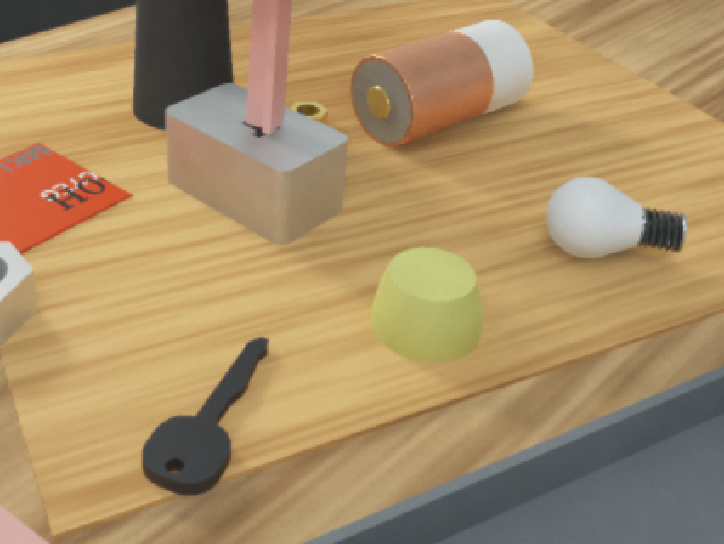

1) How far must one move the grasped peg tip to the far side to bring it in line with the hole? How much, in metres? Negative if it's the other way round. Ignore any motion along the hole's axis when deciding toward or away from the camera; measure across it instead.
0.000
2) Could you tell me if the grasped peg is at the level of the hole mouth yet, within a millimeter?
yes
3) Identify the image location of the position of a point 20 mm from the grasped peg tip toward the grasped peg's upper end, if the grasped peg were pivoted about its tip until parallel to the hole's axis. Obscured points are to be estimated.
(264, 67)
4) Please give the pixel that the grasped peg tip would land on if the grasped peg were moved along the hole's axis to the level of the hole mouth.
(263, 127)
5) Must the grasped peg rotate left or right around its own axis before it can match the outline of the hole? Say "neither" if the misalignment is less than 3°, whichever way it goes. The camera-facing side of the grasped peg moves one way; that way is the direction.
left
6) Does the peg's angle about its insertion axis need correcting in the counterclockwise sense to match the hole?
No.
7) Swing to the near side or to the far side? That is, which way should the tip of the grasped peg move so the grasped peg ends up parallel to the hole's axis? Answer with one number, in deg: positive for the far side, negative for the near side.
+2
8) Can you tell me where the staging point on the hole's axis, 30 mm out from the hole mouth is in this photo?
(260, 36)
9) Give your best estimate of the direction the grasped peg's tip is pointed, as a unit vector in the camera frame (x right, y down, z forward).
[-0.06, 0.90, 0.43]
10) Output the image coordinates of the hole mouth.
(258, 126)
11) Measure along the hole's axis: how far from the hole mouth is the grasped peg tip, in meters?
0.000 m
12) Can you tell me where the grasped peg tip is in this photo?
(263, 126)
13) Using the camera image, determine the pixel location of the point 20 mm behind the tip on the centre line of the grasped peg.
(266, 66)
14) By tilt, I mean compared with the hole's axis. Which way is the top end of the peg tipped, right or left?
It's tipped right.
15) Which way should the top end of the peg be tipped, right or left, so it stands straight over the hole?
It should be tipped left.
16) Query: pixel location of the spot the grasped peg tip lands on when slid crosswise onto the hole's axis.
(258, 125)
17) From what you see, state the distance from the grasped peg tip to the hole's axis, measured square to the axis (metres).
0.002 m
